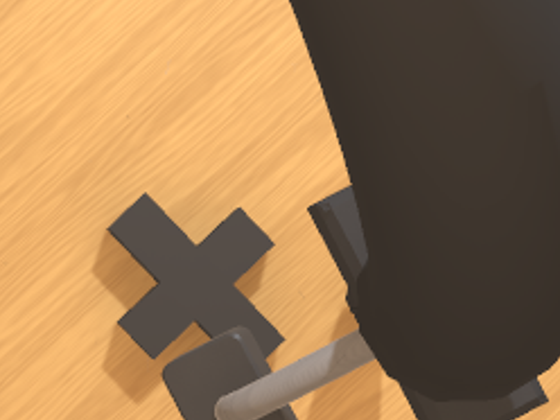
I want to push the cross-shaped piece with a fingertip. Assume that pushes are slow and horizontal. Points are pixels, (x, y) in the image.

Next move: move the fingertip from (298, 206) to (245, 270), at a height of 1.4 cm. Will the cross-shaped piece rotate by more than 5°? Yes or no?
Yes
